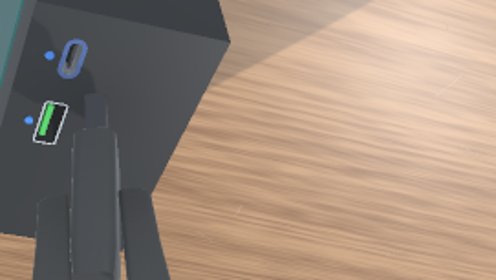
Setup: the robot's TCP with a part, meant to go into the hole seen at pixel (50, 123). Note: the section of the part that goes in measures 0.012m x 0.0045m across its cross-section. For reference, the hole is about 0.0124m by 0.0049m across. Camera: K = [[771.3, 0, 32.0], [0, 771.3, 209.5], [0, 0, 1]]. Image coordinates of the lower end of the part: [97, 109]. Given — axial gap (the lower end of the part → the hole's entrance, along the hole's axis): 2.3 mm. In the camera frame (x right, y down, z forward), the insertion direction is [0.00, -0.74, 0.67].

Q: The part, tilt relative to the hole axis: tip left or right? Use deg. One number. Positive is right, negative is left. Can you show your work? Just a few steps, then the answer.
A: Tip at [97, 109]
30 mm back along its center line: [96, 220]
If it were straight, that would be at [105, 205]
The difference has a component of 9.5 px left
At about 4.81 px/mm, that's 9.5 / 4.81 = 2.0 mm
Its back end leans asin(2.0 / 30) = 4° that way, so its tip points right
Final answer: +4
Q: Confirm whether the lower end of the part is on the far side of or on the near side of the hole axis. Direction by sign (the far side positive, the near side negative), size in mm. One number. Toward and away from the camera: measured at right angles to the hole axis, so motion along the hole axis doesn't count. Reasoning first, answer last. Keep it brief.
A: Tip at [97, 109], hole at [50, 123]
Gap along the axis ≈ 2.3 mm
Pushed straight in, it lands at [96, 103]
Its miss has a component of 17.3 px to the near side
Scale that way ≈ 3.22 px/mm
Offset = 17.3 / 3.22 = 5.4 mm
Final answer: -5.4
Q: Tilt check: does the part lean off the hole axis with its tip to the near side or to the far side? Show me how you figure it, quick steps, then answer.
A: Tip at [97, 109]
30 mm back along its center line: [96, 220]
If it were straight, that would be at [105, 205]
The difference has a component of 16.8 px to the far side
At about 3.19 px/mm, that's 16.8 / 3.19 = 5.3 mm
Its back end leans asin(5.3 / 30) = 10° that way, so its tip points to the near side
Final answer: near side
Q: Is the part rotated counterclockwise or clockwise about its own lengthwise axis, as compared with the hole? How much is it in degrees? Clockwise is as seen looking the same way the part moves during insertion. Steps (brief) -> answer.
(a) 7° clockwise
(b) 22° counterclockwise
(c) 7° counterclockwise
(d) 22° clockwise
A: Across its tip, its midline runs from [87, 110] to [107, 109]
Matched to the hole, that would run from [88, 107] to [106, 111]
So it's rolled about 22° counterclockwise
Final answer: b
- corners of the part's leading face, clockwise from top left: [85, 93], [105, 92], [108, 125], [89, 126]
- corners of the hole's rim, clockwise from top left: [46, 102], [66, 106], [53, 143], [34, 140]
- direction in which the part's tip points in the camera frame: [0.05, -0.85, 0.53]
